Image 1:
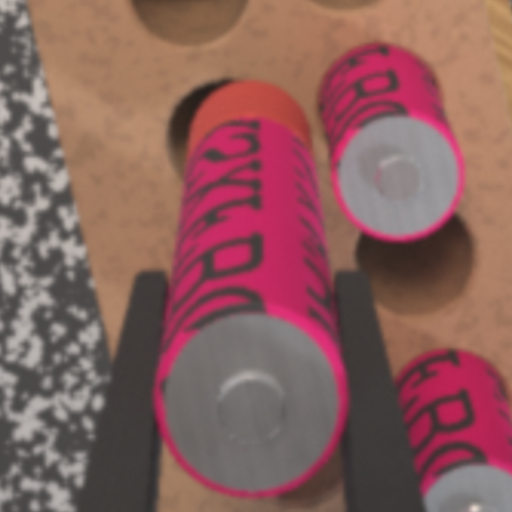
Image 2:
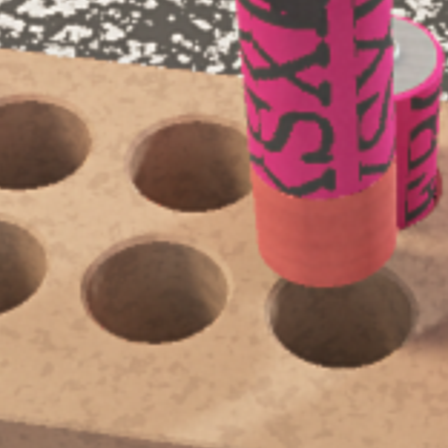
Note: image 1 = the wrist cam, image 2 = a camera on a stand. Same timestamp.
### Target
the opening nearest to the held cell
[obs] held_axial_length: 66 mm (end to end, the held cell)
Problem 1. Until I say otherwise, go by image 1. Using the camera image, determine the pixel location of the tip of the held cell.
(250, 141)

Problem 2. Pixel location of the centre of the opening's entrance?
(225, 142)

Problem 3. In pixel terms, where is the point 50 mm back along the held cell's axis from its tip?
(251, 318)

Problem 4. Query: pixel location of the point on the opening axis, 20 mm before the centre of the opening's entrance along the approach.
(222, 204)

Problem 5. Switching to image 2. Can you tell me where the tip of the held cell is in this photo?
(327, 239)

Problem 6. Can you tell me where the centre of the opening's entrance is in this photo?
(341, 311)

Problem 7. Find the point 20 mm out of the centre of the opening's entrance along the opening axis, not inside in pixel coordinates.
(343, 202)

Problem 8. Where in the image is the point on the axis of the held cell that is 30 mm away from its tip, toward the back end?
(316, 59)

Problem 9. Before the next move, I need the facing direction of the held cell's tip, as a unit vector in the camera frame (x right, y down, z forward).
[0.04, 0.68, 0.73]

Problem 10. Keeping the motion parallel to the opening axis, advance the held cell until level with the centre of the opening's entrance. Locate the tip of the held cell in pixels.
(326, 283)

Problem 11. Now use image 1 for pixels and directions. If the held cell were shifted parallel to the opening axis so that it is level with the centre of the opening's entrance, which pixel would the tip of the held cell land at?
(250, 118)

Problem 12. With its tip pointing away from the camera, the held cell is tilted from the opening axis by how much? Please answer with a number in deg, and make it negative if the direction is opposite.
3

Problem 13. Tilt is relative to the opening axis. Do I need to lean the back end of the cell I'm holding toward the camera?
No.

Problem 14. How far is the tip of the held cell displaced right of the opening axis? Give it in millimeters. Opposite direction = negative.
3.9

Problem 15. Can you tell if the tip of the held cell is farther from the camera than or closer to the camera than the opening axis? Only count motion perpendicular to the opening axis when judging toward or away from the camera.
closer

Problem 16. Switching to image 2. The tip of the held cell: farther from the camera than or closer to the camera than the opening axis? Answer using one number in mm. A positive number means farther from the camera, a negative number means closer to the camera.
5.1
